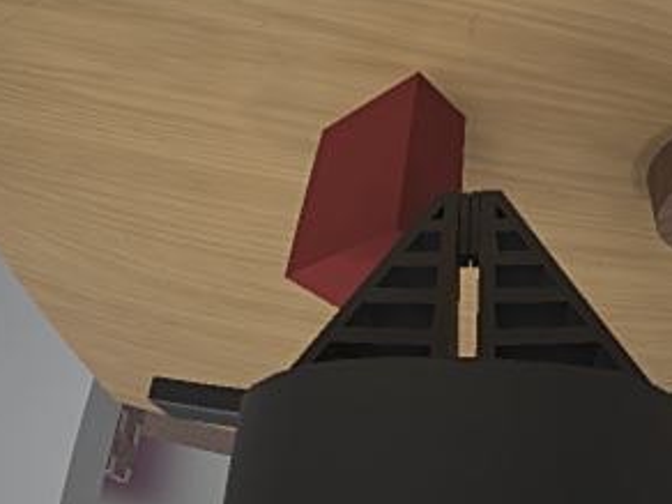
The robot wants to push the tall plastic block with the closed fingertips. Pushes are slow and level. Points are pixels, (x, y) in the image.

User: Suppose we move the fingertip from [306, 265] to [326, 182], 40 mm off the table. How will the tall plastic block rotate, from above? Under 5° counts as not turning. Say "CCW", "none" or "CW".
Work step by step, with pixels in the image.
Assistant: In the image, it goes mostly up.
The center of mass is at [380, 192]. Projected to the push's height, it's at [377, 209].
The push's line passes left of the center of mass.
Pushing up, left of the center of mass, turns it clockwise.
Answer: CW
